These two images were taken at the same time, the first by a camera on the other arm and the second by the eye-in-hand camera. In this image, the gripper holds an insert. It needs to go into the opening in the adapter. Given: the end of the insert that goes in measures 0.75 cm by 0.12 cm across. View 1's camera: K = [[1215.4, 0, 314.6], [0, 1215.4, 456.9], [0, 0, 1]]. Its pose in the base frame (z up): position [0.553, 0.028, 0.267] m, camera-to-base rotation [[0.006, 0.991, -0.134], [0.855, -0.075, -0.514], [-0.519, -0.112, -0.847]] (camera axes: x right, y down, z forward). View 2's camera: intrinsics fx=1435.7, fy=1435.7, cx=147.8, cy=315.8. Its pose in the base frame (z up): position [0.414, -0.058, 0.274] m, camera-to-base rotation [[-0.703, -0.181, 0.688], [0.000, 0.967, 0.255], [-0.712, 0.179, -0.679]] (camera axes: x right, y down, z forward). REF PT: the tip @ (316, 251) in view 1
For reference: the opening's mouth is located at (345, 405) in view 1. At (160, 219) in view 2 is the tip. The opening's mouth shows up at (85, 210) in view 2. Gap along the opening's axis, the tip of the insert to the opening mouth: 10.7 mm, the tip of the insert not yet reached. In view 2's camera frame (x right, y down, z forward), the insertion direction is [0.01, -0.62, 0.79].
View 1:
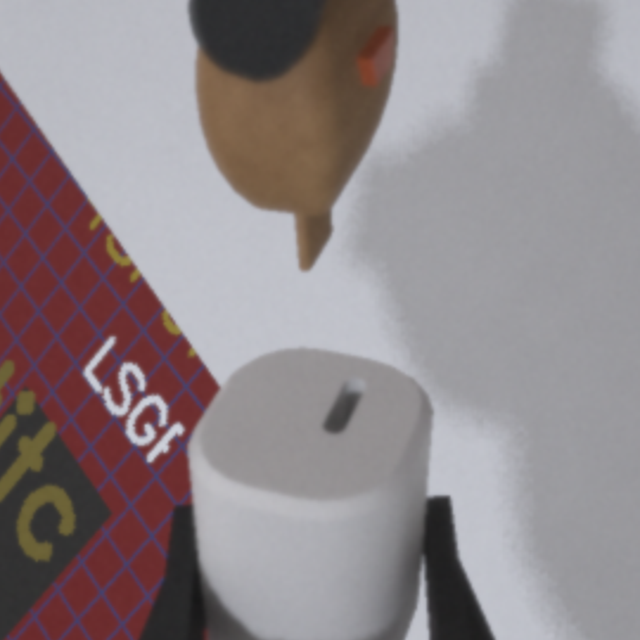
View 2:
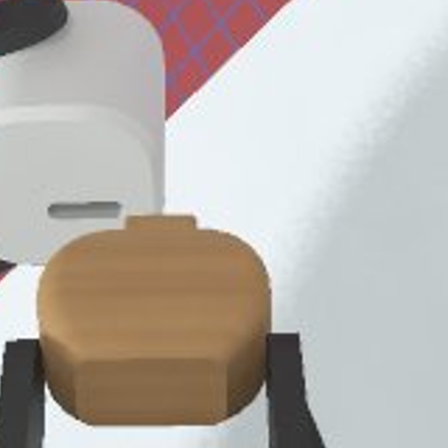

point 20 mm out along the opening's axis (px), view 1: (347, 222)
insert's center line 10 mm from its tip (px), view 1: (309, 156)
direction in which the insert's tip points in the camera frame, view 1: [0.07, 0.74, 0.67]
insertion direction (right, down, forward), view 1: [0.01, 0.74, 0.67]
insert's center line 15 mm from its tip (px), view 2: (156, 300)
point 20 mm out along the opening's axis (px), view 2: (76, 320)
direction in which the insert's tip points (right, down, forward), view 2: [0.04, -0.57, 0.82]
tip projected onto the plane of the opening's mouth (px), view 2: (161, 164)
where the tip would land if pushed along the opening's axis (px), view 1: (317, 341)
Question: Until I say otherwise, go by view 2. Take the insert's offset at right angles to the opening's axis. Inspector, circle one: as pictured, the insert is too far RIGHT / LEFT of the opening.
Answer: Right
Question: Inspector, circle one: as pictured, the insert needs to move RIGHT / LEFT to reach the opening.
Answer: Left
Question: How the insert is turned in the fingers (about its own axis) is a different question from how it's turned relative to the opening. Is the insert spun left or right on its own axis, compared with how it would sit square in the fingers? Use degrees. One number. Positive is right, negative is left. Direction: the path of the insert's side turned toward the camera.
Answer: 0
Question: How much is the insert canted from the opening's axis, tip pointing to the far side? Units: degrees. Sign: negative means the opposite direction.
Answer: 3
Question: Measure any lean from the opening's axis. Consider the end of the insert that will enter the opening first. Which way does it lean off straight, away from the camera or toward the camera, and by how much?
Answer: Away from the camera, 3°
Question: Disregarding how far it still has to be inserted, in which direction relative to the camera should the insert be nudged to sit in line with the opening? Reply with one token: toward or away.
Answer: away
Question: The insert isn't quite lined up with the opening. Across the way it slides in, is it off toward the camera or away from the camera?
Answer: toward
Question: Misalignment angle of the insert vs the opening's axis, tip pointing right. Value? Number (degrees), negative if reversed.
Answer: 1
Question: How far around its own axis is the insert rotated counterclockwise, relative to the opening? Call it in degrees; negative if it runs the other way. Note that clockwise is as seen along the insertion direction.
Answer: 0
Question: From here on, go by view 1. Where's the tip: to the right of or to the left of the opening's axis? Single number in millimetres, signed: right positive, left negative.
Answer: -2.8
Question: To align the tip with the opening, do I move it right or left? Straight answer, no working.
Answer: right
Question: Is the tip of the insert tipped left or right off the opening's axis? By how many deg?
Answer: right, 3°
